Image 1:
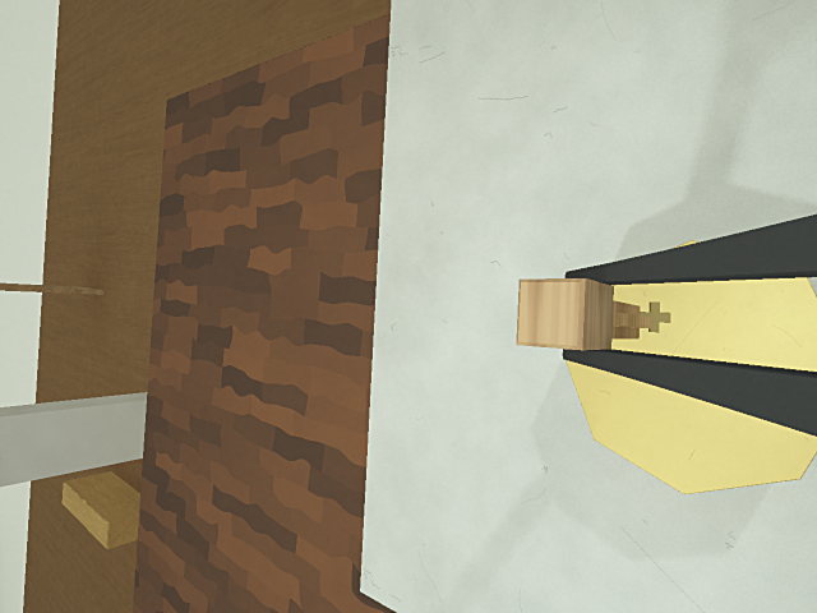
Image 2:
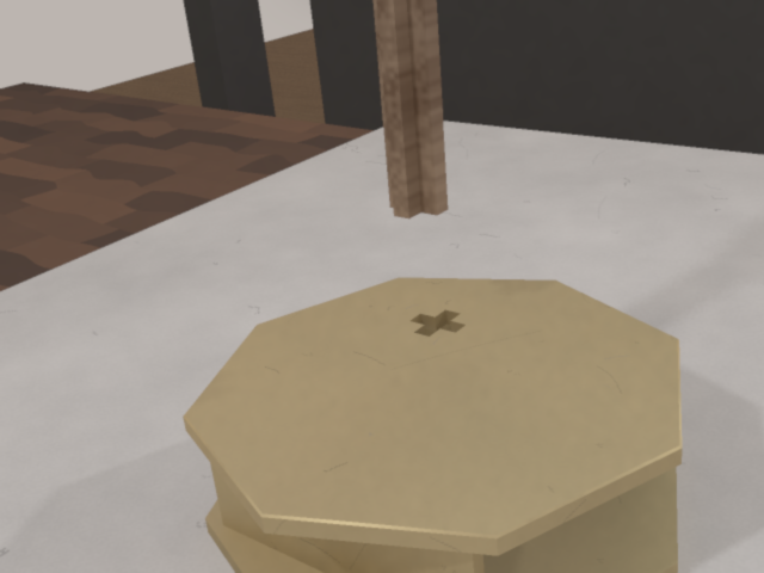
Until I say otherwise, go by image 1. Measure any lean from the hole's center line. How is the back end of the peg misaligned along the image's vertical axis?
Tilted up
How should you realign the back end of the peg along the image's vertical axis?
Tilt it down
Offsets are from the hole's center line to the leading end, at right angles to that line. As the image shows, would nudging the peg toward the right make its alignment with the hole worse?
No
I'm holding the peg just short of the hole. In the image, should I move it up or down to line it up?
up
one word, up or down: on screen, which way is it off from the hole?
down
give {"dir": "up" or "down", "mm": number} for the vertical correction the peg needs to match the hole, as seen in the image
{"dir": "up", "mm": 2}
